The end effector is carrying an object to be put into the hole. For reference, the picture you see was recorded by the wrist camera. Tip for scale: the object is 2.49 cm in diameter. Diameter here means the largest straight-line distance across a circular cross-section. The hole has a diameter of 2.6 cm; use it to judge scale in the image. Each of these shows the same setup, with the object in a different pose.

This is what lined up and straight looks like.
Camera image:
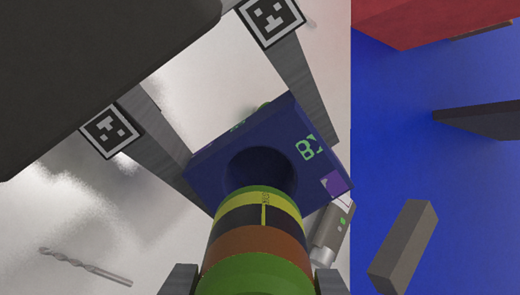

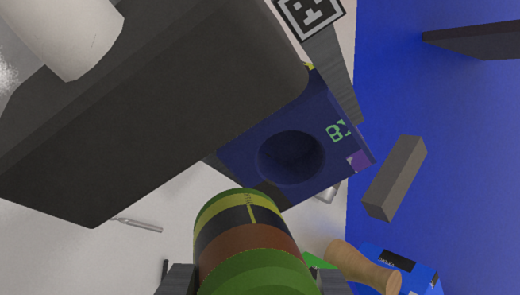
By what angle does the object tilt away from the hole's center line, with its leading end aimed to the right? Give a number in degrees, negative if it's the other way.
-11

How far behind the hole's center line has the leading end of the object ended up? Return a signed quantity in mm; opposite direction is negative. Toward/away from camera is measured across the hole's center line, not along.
-5.2

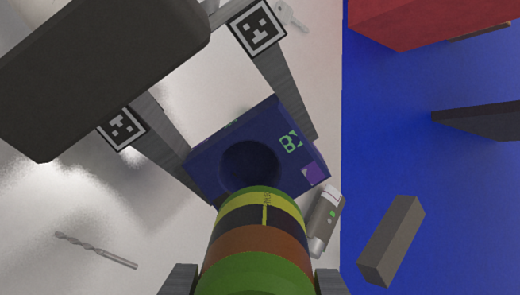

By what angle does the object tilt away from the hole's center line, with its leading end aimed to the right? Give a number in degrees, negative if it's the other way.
1

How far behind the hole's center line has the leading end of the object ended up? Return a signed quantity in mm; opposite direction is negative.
-4.6

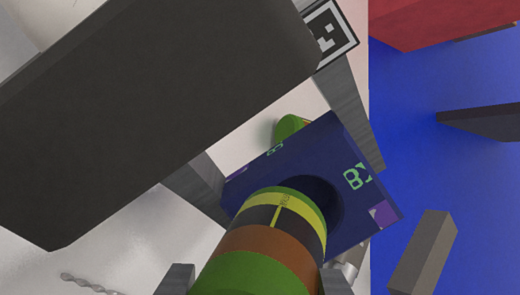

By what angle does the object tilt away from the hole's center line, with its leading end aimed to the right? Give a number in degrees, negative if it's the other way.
14

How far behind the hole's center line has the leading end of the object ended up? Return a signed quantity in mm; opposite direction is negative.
-7.7

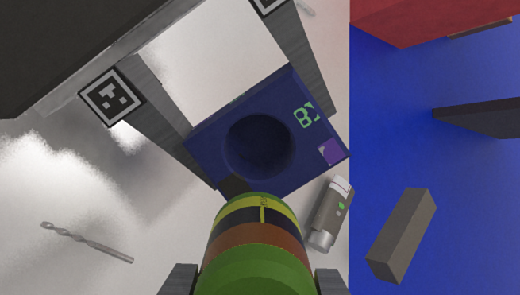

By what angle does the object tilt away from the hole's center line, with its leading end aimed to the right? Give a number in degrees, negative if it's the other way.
-1

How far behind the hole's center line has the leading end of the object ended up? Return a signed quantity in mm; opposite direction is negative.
13.4

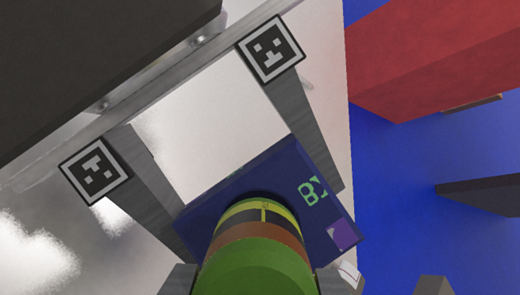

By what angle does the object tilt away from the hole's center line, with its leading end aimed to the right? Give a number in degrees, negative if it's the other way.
0

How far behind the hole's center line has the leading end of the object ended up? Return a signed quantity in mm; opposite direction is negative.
-2.1

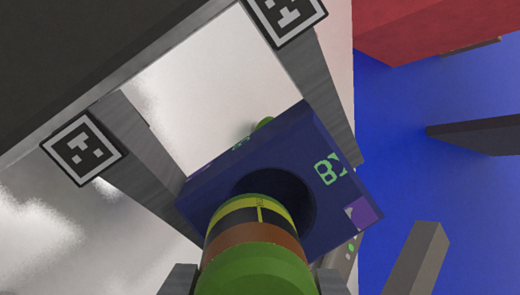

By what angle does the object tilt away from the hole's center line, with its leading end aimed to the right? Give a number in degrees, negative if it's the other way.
-3

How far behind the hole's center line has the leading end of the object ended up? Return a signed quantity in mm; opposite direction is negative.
5.0

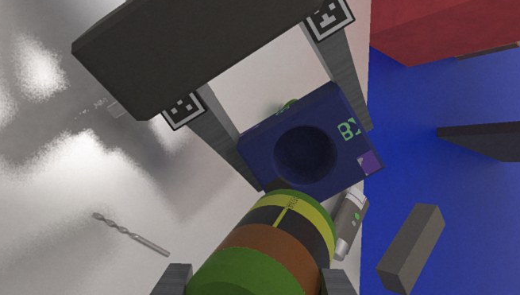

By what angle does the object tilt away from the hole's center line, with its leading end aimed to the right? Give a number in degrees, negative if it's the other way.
19

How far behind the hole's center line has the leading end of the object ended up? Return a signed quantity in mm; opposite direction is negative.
2.2
